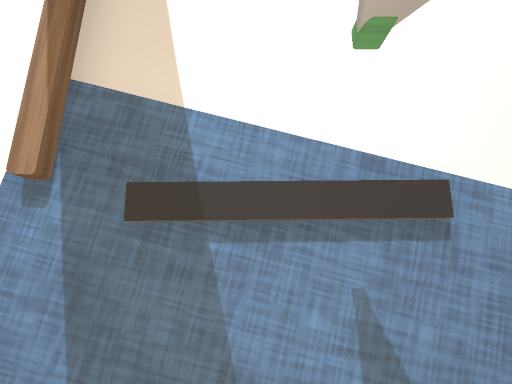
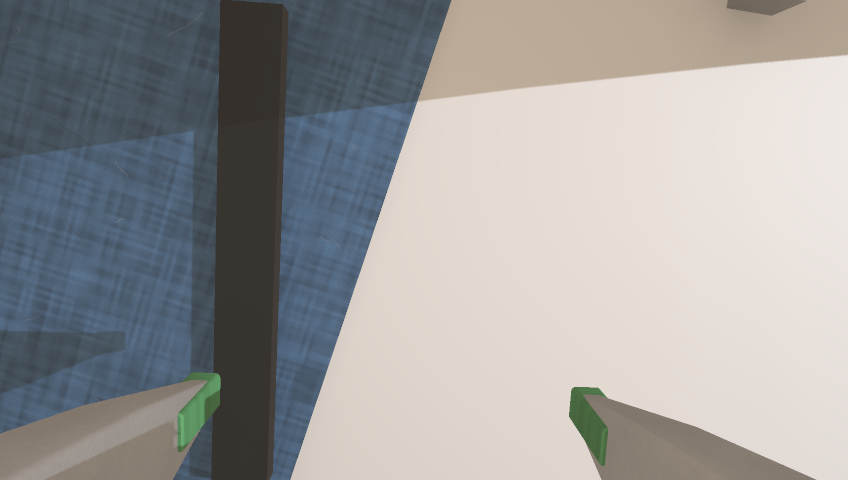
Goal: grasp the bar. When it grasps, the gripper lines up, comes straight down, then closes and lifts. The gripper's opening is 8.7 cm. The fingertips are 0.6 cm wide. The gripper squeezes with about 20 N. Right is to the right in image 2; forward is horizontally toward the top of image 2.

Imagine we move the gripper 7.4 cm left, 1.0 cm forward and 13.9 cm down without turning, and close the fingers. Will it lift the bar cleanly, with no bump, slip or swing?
Yes
